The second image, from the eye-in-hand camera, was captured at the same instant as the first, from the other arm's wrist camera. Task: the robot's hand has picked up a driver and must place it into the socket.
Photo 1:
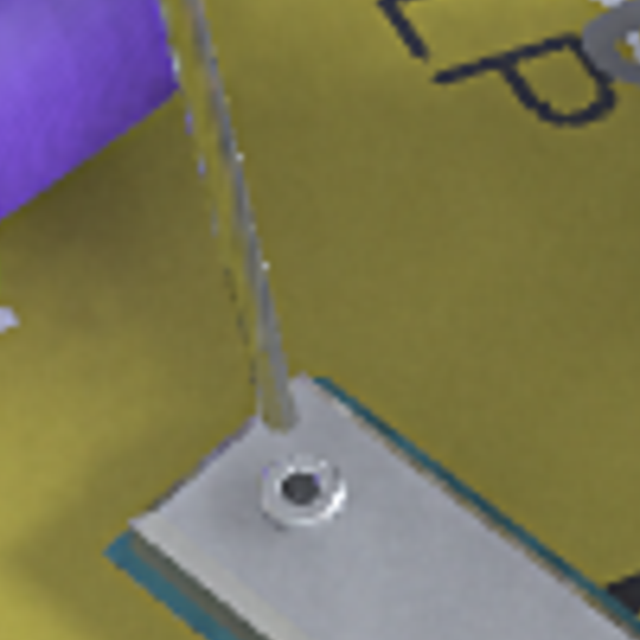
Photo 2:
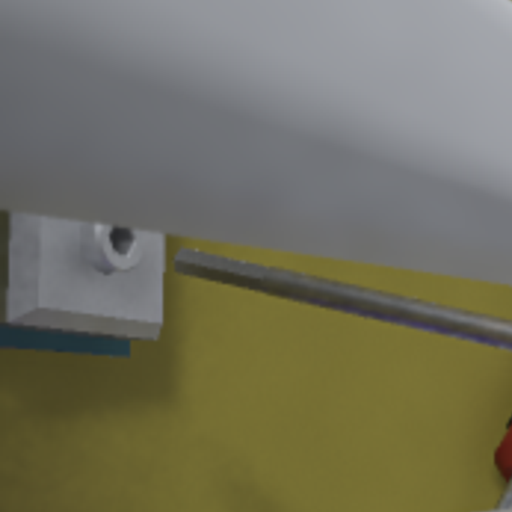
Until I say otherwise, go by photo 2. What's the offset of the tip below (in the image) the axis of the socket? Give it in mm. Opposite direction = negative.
2.3

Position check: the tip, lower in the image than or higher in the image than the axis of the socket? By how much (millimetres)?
2.3 mm lower

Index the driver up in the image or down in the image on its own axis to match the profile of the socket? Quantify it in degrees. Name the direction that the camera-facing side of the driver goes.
Can't tell exactly from this view: somewhere between 7 degrees up and 27 degrees down. A closer look or another angle would help.

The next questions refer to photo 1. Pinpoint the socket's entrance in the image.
(300, 487)

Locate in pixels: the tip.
(282, 422)

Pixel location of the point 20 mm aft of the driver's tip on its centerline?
(239, 247)

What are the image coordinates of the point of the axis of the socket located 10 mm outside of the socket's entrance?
(299, 419)

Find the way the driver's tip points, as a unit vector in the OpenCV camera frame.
[0.17, 0.61, 0.78]

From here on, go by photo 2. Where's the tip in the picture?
(182, 260)

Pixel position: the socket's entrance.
(122, 238)

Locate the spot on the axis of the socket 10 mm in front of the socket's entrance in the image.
(213, 238)

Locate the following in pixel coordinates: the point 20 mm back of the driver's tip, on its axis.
(360, 301)

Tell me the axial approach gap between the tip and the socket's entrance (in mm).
6.8

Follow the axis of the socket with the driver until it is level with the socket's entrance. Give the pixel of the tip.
(119, 260)

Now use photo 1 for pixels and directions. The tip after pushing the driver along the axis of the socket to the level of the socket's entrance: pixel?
(283, 468)

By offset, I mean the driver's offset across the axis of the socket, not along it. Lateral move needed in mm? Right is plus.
1.4 mm

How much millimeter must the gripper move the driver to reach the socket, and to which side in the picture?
1.4 mm to the right
